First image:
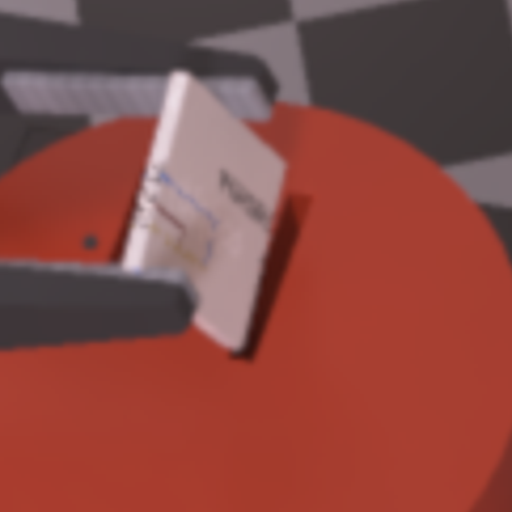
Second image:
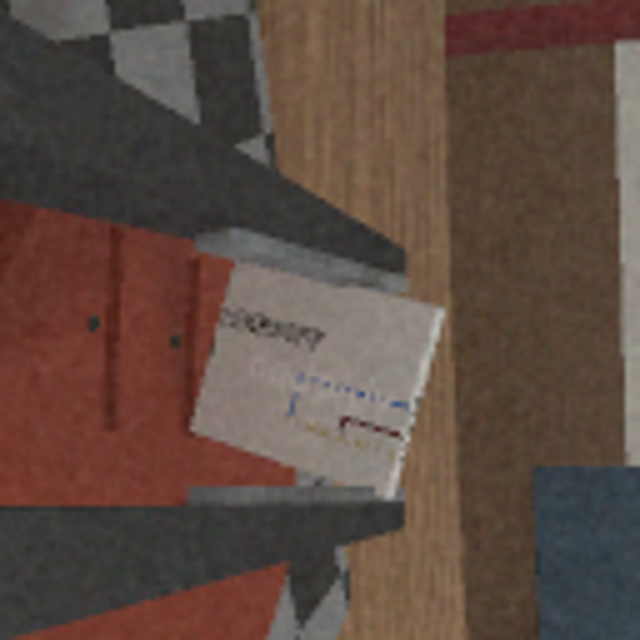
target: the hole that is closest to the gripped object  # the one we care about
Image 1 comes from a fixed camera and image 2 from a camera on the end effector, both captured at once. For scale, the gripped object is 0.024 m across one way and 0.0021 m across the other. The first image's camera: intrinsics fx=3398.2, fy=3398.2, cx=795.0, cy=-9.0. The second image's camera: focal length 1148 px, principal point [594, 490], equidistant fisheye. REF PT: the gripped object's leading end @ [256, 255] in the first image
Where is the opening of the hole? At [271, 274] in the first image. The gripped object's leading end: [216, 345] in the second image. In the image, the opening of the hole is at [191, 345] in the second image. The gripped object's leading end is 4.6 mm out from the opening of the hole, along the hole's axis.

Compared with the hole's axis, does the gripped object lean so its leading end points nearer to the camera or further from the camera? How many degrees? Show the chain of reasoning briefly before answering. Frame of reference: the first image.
Leading end at [256, 255]
30 mm back along its center line: [162, 175]
If it were straight, that would be at [219, 115]
The difference has a component of 35.8 px nearer to the camera
At about 6.96 px/mm, that's 35.8 / 6.96 = 5.1 mm
Its tail end leans asin(5.1 / 30) = 10° that way, so its leading end points further from the camera
So: further, 10 degrees
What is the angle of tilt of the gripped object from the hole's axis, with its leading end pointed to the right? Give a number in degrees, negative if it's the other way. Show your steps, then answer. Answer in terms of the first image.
Leading end at [256, 255]
30 mm back along its center line: [162, 175]
If it were straight, that would be at [219, 115]
The difference has a component of 70.2 px to the left
At about 8.77 px/mm, that's 70.2 / 8.77 = 8.0 mm
Its tail end leans asin(8.0 / 30) = 15° that way, so its leading end points to the right
So: +15
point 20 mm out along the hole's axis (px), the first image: [247, 184]
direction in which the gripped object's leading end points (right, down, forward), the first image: [0.22, 0.38, 0.90]
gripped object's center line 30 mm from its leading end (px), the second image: [401, 399]
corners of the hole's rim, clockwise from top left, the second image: [189, 254], [200, 258], [195, 437], [183, 436]
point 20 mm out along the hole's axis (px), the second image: [323, 338]
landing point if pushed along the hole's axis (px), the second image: [187, 346]
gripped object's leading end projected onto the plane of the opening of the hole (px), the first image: [262, 275]
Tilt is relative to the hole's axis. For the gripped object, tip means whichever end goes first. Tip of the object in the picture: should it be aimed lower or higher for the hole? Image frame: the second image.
lower
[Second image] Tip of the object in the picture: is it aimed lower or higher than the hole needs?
higher
